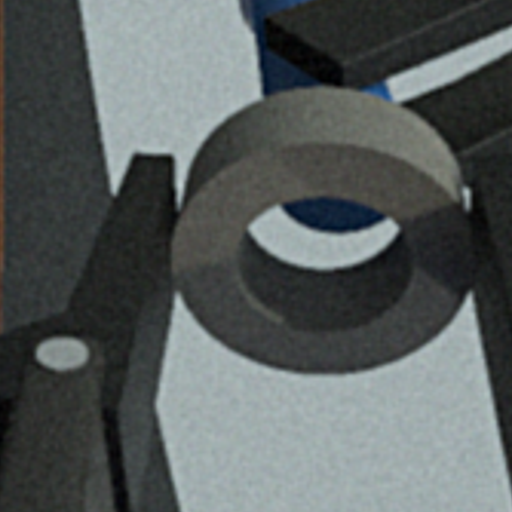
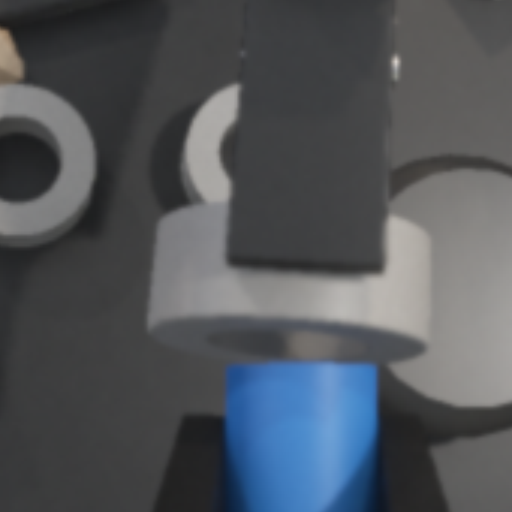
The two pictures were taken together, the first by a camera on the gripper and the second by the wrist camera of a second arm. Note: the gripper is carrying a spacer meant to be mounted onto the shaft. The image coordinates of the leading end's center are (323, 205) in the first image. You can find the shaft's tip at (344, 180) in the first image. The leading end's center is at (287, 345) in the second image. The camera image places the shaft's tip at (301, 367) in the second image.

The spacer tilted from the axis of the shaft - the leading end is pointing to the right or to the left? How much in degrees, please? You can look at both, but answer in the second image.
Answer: 3 degrees left

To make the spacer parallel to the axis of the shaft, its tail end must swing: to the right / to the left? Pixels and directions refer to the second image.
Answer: Left

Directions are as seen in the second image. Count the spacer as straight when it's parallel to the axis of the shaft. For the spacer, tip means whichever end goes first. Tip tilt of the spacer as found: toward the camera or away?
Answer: As found, the tip is tilted 6° toward the camera.

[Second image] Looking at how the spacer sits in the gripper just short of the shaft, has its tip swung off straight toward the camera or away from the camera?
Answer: Its tip has swung 6° toward the camera.

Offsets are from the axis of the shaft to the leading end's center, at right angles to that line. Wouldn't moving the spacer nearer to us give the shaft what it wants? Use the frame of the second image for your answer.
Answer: Yes

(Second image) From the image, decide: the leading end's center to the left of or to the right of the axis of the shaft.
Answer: Left
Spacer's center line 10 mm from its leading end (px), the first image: (323, 248)
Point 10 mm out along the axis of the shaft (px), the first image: (354, 225)
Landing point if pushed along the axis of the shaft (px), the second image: (287, 368)
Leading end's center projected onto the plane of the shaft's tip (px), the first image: (320, 191)

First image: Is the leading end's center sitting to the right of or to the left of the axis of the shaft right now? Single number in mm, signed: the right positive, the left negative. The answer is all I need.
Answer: -3.2

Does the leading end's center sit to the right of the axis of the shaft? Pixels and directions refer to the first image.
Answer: No

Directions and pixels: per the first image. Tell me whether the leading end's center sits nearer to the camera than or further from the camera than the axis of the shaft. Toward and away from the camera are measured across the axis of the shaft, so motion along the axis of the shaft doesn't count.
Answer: Further
